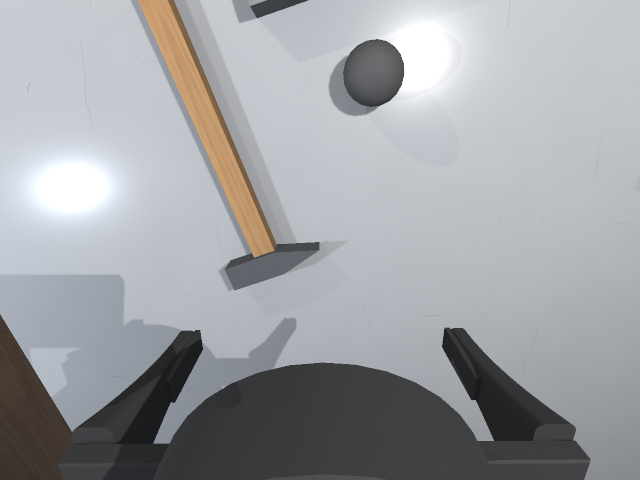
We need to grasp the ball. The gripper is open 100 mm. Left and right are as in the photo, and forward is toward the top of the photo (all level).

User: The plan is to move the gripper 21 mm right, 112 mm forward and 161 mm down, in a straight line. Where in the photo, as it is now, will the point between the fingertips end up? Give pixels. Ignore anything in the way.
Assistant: (348, 87)

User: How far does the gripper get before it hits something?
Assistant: All the way

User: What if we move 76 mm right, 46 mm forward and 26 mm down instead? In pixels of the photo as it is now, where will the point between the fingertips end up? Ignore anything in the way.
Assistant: (492, 215)

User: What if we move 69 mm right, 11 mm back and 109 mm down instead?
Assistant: (415, 261)

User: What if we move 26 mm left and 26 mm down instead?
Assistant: (267, 306)

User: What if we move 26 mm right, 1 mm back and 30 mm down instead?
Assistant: (374, 303)

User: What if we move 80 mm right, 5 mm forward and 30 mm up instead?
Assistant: (568, 379)

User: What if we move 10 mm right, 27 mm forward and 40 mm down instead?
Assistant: (340, 245)

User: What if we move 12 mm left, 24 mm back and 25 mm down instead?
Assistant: (298, 347)

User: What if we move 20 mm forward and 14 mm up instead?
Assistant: (322, 314)
